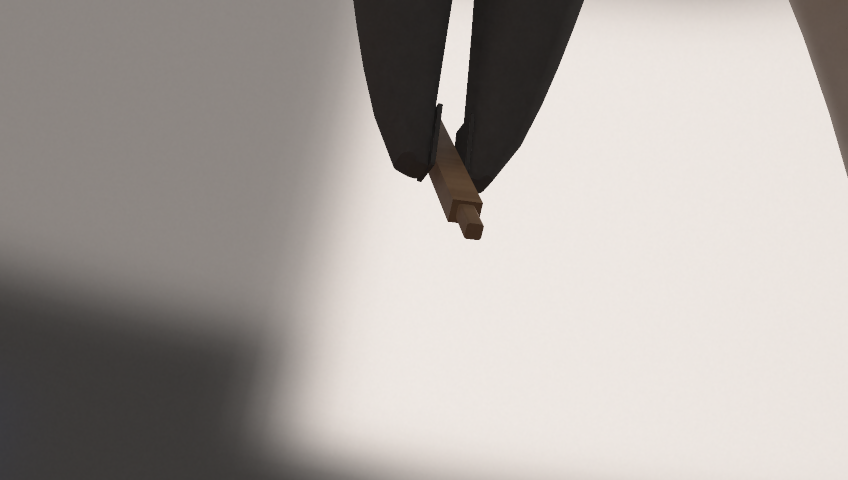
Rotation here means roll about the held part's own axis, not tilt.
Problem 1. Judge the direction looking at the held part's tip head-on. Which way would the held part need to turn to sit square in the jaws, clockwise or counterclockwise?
clockwise
